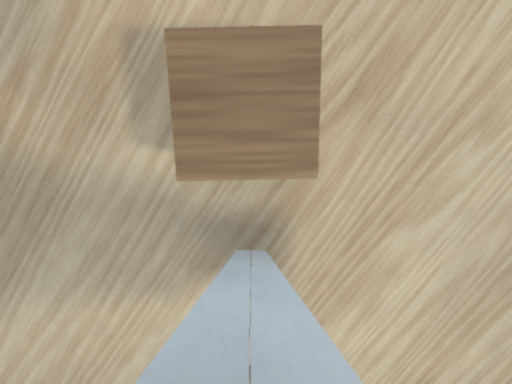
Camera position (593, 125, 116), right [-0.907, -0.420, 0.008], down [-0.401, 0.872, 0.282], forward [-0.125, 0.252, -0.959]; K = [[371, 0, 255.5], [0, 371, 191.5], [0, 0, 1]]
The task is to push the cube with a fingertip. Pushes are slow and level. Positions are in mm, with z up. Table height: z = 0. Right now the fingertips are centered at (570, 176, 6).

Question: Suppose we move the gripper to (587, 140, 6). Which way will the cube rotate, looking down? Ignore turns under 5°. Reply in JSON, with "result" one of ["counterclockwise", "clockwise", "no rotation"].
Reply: {"result": "no rotation"}

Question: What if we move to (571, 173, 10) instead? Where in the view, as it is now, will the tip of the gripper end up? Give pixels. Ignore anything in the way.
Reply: (250, 258)
